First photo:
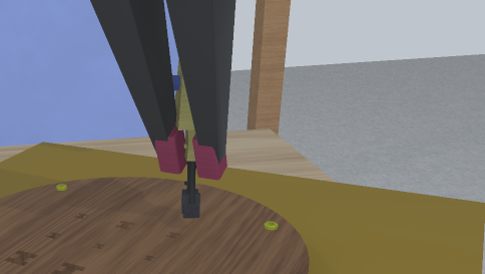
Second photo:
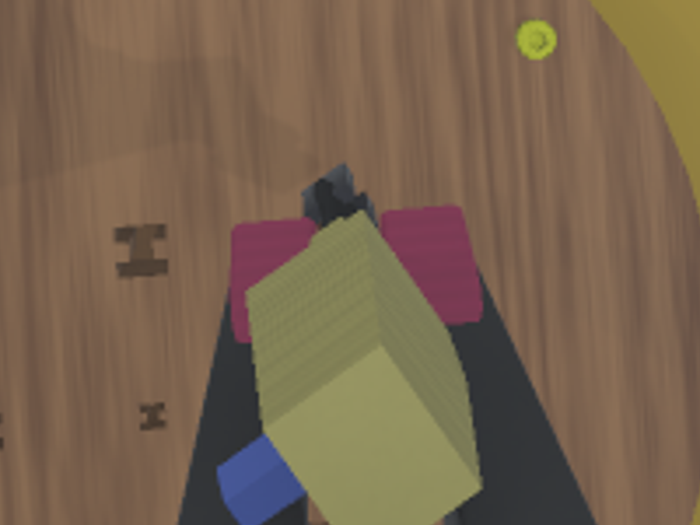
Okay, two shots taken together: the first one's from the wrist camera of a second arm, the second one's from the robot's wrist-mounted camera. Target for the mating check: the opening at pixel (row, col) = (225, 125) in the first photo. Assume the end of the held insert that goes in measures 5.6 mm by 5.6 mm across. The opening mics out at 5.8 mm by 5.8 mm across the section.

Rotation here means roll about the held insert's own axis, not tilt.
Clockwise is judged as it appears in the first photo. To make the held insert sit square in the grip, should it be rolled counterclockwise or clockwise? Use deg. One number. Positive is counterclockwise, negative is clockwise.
-31
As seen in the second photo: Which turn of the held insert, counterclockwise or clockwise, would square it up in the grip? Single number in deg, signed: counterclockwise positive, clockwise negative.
-31
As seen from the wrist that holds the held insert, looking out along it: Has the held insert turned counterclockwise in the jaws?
yes
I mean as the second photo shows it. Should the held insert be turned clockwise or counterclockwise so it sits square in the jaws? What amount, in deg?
clockwise, 31°
